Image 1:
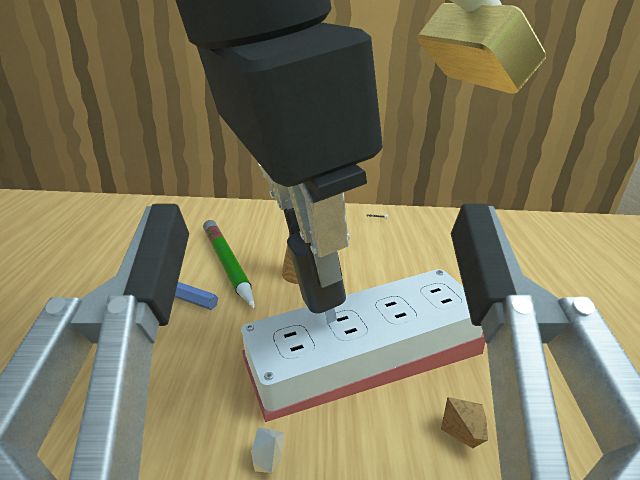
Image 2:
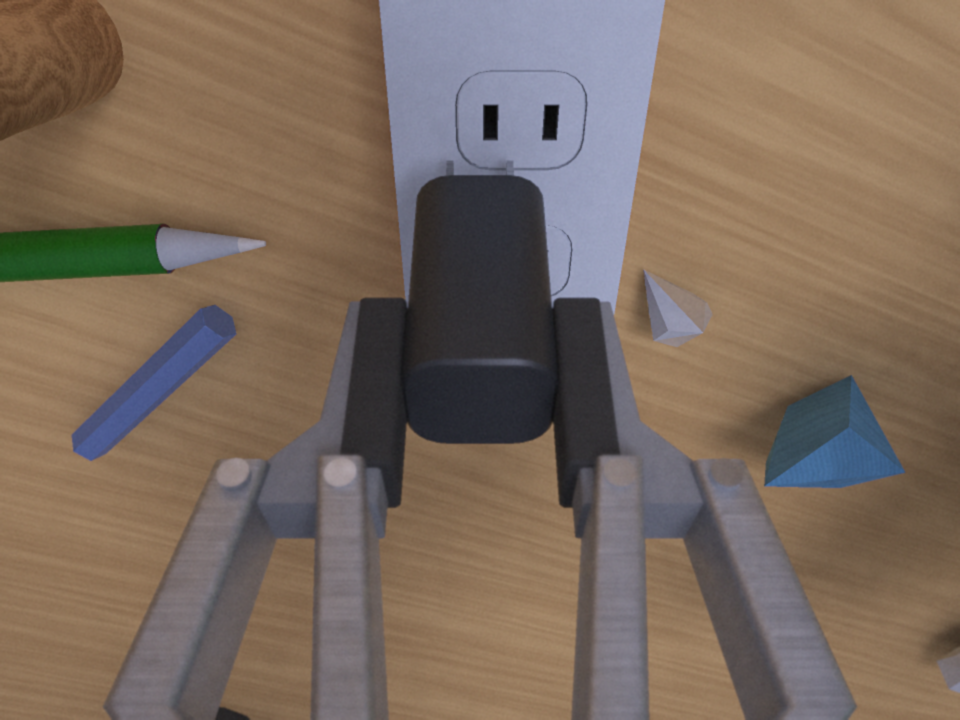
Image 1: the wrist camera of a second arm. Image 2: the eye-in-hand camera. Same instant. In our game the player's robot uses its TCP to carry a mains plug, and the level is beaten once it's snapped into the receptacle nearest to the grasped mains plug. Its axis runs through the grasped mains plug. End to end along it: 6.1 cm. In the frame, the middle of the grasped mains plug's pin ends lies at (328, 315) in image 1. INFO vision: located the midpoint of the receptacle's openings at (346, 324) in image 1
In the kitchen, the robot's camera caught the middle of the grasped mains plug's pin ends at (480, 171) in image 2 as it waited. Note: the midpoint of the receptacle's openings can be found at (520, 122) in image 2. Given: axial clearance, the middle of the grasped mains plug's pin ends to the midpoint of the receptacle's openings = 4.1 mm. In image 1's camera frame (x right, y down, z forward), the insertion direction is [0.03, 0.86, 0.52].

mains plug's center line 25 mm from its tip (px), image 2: (480, 252)
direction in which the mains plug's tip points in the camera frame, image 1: [0.18, 0.81, 0.56]

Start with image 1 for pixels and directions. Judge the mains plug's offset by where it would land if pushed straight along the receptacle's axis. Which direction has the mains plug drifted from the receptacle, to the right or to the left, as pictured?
It has drifted to the left.

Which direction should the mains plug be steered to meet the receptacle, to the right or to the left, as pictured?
It should be steered to the right.
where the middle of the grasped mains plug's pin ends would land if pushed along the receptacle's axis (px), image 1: (328, 320)
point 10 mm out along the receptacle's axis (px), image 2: (522, 145)

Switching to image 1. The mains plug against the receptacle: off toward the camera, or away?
away

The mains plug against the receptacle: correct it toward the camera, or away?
toward the camera
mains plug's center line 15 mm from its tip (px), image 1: (324, 298)

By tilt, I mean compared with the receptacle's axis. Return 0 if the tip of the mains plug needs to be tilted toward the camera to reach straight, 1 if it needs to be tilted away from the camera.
0

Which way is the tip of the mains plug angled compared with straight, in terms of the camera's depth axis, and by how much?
Away from the camera, 4°

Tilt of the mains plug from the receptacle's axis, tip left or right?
right

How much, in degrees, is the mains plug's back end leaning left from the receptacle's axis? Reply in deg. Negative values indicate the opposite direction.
9
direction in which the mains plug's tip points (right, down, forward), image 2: [0.00, -0.80, 0.61]
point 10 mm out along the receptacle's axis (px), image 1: (346, 312)
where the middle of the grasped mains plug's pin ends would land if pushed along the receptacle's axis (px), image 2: (480, 162)

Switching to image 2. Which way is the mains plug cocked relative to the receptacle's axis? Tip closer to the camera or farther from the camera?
closer

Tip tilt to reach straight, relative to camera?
10° away from the camera.
